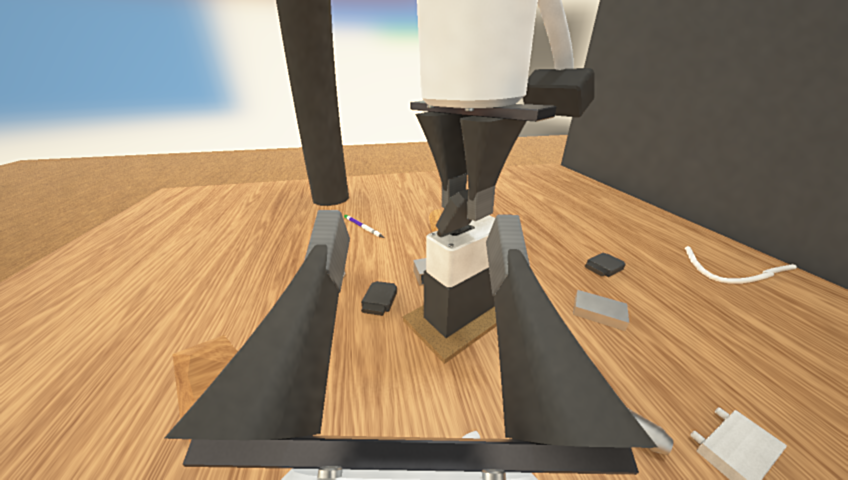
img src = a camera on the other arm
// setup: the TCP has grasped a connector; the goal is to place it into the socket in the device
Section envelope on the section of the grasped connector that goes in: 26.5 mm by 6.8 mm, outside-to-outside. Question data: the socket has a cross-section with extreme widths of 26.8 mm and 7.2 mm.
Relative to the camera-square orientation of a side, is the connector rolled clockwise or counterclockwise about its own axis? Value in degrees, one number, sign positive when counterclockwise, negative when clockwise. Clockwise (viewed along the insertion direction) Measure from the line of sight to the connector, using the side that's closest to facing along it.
-29
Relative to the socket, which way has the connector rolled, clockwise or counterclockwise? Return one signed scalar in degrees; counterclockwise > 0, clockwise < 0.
-1
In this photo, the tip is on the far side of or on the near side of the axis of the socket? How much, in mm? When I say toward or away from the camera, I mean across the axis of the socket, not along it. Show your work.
Tip at (448, 231), socket at (462, 230)
Gap along the axis ≈ 4.1 mm
Pushed straight in, it lands at (448, 235)
Its miss has a component of 5.7 px to the near side
Scale that way ≈ 0.53 px/mm
Offset = 5.7 / 0.53 = 10.8 mm
Answer: Near side, 10.8 mm
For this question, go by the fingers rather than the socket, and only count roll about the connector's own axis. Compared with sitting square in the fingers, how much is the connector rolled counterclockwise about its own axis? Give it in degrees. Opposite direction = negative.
-2
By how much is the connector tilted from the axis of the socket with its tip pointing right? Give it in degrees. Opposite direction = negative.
-20
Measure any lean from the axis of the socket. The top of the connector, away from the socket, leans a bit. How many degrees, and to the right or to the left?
20° to the right
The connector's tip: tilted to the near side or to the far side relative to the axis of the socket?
Far side
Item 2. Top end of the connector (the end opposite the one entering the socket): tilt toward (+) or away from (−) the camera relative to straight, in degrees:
21°
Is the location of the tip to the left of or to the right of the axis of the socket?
Left
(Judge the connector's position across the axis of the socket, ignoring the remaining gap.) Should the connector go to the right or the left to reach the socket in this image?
The right
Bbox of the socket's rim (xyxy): [450, 225, 473, 235]
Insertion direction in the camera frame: [0.01, 0.87, 0.49]
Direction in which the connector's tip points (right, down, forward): [-0.29, 0.58, 0.76]
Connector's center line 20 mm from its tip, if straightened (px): (449, 210)
